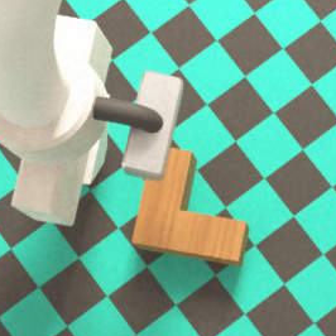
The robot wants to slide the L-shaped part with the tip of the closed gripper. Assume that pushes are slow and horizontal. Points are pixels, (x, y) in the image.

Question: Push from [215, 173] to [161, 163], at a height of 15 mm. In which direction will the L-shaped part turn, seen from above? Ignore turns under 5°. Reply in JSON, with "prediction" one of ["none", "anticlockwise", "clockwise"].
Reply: {"prediction": "anticlockwise"}
